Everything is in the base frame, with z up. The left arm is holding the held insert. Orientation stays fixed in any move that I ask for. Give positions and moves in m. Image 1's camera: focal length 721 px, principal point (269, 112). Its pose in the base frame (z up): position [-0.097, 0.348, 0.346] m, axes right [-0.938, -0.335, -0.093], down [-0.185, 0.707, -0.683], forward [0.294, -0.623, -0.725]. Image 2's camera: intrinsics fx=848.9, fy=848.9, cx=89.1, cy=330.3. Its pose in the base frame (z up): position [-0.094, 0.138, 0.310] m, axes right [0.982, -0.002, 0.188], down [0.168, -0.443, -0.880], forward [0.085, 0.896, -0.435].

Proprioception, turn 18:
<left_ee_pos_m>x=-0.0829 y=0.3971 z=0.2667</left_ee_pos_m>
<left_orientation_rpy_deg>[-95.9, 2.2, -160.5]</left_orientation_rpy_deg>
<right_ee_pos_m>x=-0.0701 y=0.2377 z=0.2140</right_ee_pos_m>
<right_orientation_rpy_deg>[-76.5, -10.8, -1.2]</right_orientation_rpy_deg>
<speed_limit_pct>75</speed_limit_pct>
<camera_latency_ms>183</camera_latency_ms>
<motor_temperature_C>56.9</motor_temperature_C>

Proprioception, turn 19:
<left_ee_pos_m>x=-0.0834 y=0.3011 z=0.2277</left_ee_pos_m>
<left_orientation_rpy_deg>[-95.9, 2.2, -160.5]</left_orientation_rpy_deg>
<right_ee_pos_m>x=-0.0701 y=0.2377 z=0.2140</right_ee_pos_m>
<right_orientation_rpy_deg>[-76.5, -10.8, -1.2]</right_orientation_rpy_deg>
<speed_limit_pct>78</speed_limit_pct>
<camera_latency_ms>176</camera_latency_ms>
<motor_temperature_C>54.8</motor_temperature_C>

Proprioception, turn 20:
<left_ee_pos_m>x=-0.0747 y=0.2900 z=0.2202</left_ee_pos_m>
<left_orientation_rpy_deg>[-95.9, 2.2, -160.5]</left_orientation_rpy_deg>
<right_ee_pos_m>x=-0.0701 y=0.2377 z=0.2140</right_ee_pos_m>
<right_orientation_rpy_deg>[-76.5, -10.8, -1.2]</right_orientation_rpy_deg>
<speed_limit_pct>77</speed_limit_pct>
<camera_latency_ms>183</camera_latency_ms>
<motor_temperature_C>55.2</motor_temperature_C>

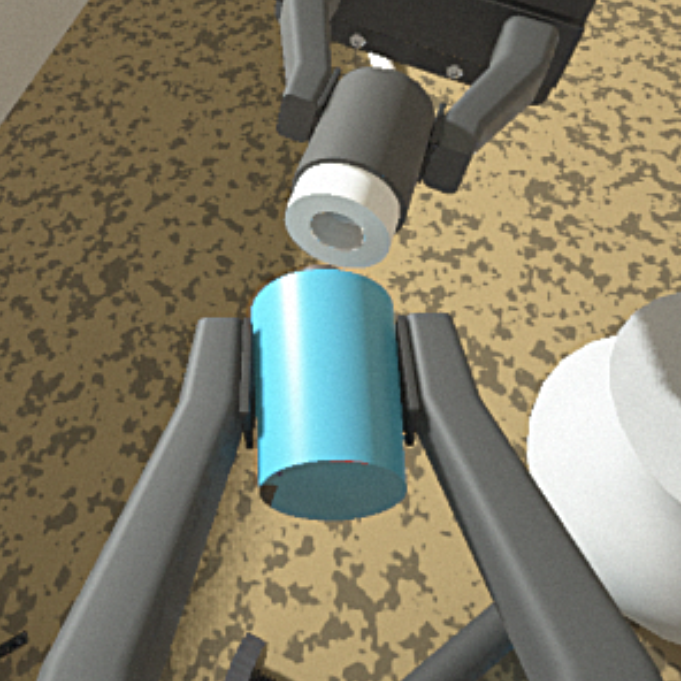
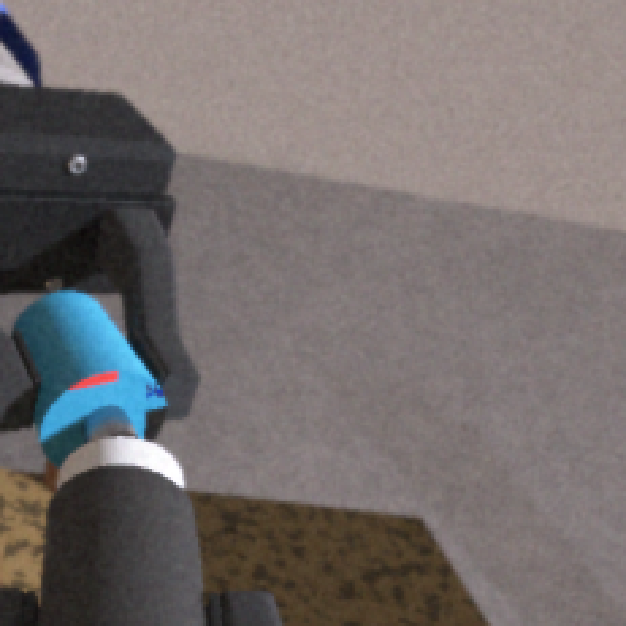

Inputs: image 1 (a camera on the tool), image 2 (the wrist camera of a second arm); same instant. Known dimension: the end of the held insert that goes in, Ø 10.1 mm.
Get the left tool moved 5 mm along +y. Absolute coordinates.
x=-0.0747 y=0.2950 z=0.2202
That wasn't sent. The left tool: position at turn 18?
x=-0.0829 y=0.3971 z=0.2667
